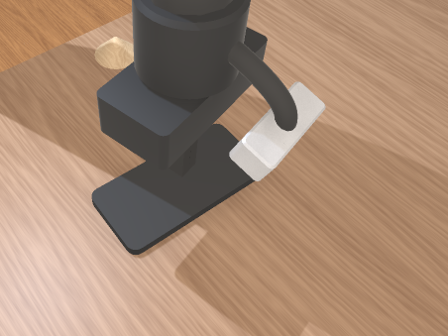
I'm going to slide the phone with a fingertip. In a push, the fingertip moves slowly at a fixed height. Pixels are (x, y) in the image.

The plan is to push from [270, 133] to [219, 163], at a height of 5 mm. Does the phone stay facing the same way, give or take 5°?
Yes
